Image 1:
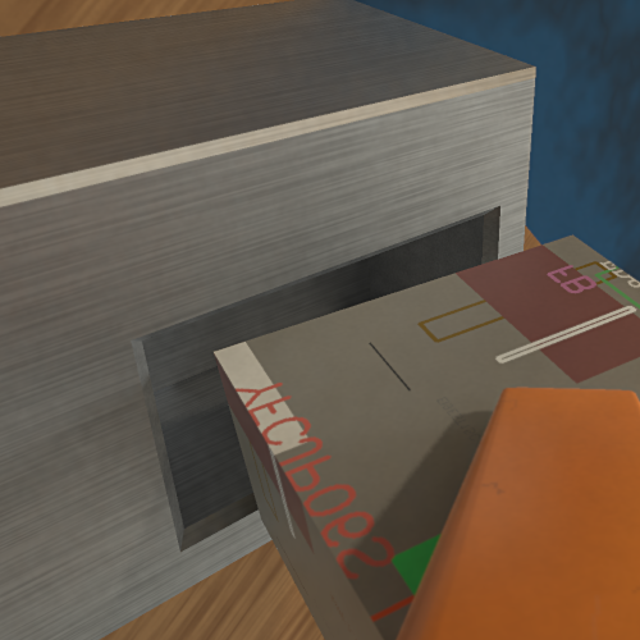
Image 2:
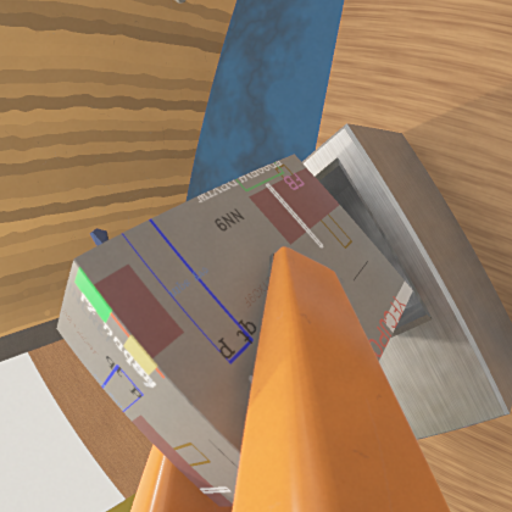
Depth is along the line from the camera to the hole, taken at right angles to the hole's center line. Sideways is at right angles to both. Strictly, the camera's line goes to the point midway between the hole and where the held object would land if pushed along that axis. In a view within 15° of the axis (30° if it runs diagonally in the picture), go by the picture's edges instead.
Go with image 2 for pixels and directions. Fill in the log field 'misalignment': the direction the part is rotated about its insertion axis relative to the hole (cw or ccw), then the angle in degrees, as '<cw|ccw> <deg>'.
ccw 5
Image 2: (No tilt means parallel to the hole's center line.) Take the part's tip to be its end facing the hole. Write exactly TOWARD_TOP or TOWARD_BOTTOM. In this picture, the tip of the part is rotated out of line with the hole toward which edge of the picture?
TOWARD_TOP
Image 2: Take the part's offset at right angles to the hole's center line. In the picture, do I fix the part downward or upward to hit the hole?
Fix it downward in the picture.
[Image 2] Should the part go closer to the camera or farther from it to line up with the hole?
Closer
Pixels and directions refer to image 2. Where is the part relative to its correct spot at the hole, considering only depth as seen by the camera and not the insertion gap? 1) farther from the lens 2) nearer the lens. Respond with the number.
1
